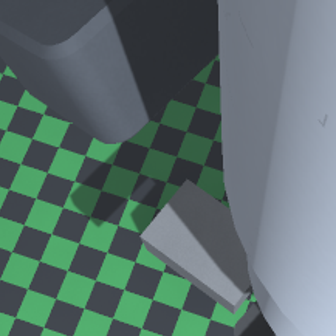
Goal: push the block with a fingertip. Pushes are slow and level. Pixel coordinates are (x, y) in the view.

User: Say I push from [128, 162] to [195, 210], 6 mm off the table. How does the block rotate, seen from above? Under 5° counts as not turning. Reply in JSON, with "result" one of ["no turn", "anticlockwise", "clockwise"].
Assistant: {"result": "clockwise"}
